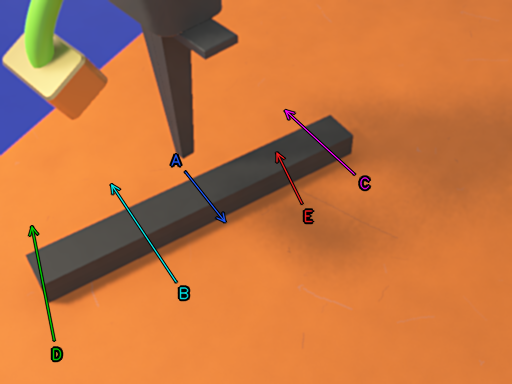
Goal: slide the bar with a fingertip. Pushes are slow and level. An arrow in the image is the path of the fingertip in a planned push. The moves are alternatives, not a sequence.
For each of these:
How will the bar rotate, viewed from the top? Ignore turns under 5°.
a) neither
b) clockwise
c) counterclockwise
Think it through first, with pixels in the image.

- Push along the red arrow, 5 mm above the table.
Center of mass: [203, 199]
Path: [302, 203] to [277, 153]
Looking along the push, its line passes 67 mm right of the center of mass.
Pushing on the right turns it counterclockwise.
Answer: c

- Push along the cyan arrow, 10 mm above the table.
Center of mass: [203, 199]
Path: [176, 281] to [111, 184]
Looking along the push, its line passes 49 mm left of the center of mass.
Pushing on the left turns it clockwise.
Answer: b

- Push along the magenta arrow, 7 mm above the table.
Center of mass: [203, 199]
Path: [354, 174] to [285, 110]
Looking along the push, its line passes 106 mm right of the center of mass.
Pushing on the right turns it counterclockwise.
Answer: c
